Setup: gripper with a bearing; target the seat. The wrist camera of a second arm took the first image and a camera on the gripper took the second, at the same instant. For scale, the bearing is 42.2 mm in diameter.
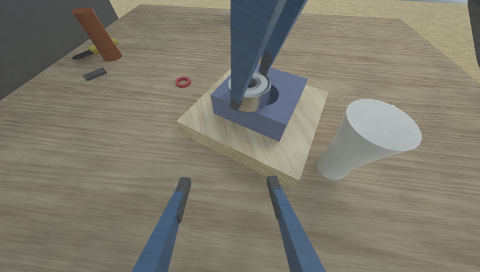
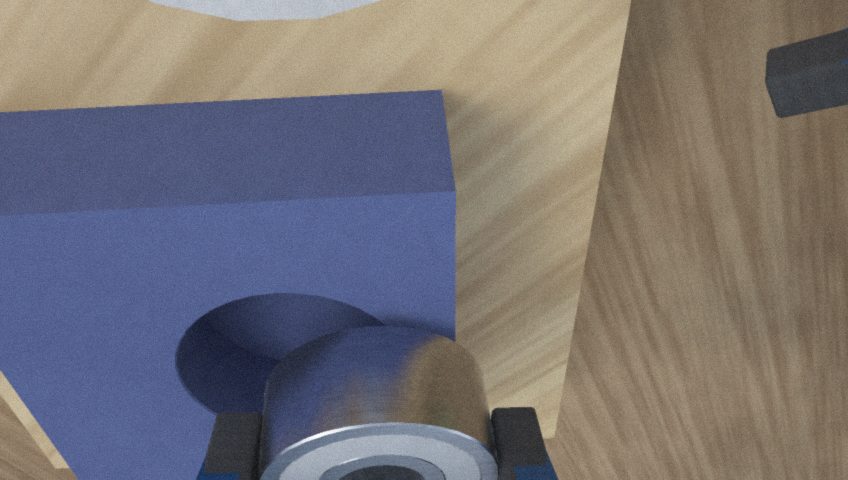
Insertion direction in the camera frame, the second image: [-0.05, -0.66, 0.75]
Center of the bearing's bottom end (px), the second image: [375, 393]

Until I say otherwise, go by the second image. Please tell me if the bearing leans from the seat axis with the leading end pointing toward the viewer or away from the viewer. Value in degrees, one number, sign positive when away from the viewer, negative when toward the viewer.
-3
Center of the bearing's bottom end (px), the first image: [249, 97]
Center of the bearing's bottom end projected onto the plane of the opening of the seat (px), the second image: [375, 385]

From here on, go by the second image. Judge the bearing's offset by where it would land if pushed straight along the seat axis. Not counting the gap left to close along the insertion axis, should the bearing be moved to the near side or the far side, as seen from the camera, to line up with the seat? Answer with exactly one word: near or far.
near

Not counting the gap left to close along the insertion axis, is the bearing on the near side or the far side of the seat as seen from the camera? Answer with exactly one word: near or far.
far
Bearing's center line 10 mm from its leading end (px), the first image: [249, 90]
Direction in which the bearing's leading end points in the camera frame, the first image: [0.05, 0.57, 0.82]
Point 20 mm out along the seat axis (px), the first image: [262, 76]

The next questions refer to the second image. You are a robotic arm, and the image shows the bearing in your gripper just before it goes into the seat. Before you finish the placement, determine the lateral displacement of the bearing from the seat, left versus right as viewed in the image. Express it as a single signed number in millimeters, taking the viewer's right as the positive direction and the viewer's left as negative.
+15.8 mm

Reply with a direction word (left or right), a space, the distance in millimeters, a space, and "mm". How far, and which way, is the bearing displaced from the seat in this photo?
right 15.8 mm
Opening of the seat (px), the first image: [259, 92]
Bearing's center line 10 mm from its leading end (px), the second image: [378, 440]
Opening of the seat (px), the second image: [293, 372]
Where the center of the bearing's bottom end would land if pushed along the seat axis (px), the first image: [249, 98]
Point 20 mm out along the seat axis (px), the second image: [283, 468]

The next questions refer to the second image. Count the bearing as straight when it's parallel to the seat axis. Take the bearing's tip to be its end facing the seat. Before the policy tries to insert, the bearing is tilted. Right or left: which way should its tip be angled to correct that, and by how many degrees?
Right, 3 degrees

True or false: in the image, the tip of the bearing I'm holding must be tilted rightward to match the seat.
True
